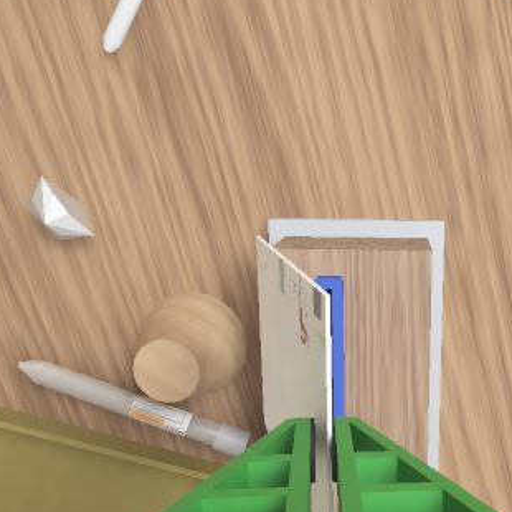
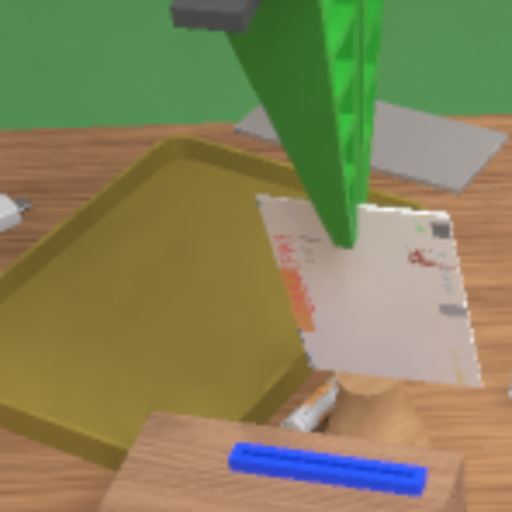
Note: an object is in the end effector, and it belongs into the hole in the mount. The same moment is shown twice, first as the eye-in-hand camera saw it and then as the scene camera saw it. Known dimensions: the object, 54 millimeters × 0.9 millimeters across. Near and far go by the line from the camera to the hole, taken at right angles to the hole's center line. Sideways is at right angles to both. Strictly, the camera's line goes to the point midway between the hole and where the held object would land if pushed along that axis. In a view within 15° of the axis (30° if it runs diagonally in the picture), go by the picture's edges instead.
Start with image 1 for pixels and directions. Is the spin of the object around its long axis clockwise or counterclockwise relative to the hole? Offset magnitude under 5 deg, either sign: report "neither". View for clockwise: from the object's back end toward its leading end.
neither
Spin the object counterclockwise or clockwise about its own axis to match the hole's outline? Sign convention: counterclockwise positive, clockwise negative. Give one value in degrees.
0
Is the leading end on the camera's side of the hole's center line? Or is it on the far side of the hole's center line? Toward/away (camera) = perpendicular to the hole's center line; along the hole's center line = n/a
camera's side
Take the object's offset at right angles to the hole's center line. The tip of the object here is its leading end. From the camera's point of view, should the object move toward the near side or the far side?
Toward the far side.
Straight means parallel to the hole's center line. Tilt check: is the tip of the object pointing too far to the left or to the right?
left
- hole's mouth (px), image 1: x=329, y=375
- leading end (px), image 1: x=261, y=333
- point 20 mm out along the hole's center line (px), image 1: x=324, y=393
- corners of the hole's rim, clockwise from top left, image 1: x=325, y=289, x=331, y=290, x=334, y=455, x=328, y=455
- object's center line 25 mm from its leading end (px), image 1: x=276, y=356
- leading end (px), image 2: x=396, y=377
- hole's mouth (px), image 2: x=327, y=463
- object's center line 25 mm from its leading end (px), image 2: x=384, y=331
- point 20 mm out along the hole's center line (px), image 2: x=322, y=414
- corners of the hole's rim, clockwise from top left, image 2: x=243, y=449, x=413, y=472, x=411, y=477, x=241, y=454
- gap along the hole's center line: 23.6 mm
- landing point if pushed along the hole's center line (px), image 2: x=400, y=434
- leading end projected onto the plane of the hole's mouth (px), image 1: x=274, y=316
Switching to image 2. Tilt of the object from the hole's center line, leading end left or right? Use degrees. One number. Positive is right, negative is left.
6
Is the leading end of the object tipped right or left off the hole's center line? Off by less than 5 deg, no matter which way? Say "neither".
right
